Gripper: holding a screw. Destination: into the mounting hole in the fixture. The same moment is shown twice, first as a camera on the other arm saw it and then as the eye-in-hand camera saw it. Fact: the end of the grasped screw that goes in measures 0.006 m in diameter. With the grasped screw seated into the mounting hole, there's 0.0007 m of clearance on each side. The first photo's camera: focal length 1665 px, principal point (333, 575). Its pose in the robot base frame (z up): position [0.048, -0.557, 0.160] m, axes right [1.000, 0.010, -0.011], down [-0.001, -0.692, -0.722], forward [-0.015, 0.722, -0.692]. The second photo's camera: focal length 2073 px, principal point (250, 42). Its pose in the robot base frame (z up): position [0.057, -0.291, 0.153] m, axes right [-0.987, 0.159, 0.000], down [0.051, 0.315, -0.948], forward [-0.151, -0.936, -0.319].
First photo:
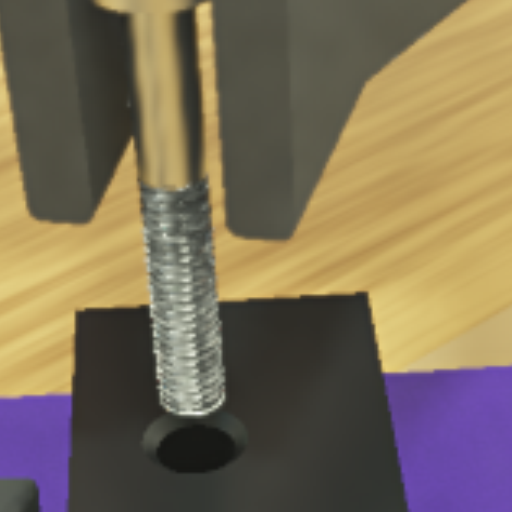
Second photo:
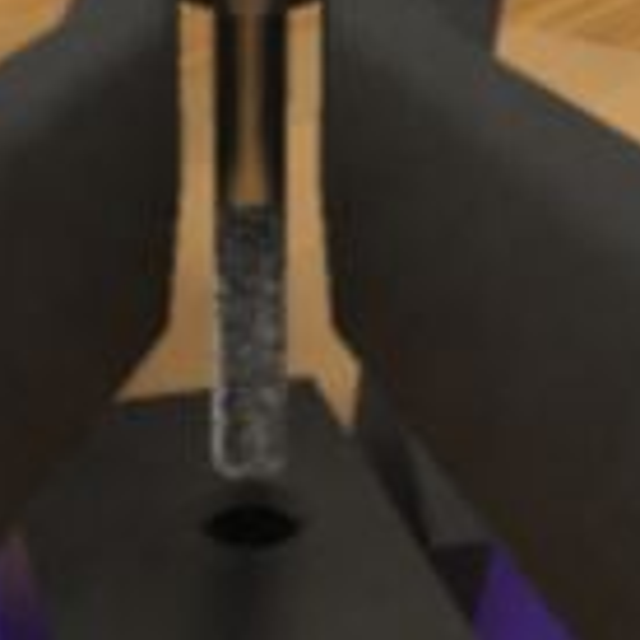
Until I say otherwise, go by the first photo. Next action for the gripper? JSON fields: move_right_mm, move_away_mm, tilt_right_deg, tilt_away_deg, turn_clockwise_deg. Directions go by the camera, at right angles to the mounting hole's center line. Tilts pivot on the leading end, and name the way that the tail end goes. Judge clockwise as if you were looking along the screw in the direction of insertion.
{"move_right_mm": -0.1, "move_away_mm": 0.0, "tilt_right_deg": 0, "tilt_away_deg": 0, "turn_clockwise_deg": 0}
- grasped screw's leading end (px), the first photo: (192, 398)
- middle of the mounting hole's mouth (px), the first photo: (195, 439)
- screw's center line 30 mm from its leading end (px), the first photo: (166, 95)
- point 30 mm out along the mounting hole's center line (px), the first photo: (169, 151)
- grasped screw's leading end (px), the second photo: (250, 462)
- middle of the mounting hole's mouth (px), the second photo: (251, 515)
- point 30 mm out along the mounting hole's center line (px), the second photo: (251, 169)
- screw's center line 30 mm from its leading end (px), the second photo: (250, 110)
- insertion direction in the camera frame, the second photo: [0.00, 0.95, 0.32]
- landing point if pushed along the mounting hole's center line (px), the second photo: (250, 515)
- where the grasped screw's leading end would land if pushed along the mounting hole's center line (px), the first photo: (196, 439)
